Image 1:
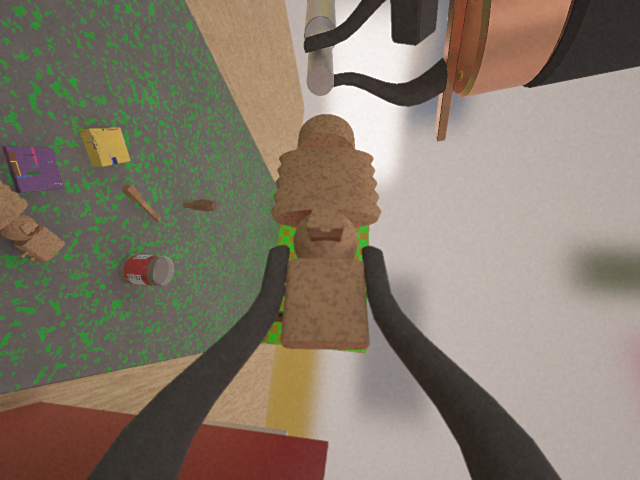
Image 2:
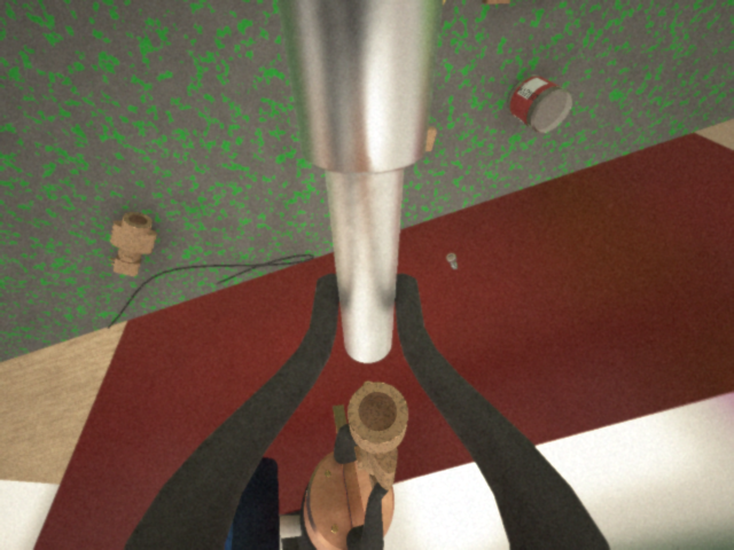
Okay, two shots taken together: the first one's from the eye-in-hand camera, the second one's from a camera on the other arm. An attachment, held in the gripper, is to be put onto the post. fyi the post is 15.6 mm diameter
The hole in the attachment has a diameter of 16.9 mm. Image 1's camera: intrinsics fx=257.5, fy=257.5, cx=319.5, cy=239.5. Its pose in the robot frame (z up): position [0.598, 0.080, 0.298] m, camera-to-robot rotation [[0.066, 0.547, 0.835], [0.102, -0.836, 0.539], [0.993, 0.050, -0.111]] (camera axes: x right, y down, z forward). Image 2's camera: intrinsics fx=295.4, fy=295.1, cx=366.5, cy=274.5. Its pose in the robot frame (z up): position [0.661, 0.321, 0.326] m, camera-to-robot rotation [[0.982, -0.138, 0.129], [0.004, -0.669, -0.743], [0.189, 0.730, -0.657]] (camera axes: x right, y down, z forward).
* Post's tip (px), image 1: [320, 82]
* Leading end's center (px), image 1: [326, 140]
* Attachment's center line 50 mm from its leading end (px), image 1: [325, 226]
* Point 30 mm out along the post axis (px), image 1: [320, 111]
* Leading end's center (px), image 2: [377, 410]
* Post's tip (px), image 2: [368, 341]
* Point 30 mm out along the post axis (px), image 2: [368, 385]
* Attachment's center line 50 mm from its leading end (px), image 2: [377, 447]
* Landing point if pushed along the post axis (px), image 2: [379, 347]
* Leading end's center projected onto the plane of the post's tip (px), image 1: [325, 87]
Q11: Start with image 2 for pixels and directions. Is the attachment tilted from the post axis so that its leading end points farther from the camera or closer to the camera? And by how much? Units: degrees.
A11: Closer, 1°
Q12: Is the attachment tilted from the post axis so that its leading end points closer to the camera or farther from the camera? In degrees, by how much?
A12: Closer, 1°
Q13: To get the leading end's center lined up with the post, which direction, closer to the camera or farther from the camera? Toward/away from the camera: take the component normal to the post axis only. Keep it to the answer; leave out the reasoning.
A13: Farther
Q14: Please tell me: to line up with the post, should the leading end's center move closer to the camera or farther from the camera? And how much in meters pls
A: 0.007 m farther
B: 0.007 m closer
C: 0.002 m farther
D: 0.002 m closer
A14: C
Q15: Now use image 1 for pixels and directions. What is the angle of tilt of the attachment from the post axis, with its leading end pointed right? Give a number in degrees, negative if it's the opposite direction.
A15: 1
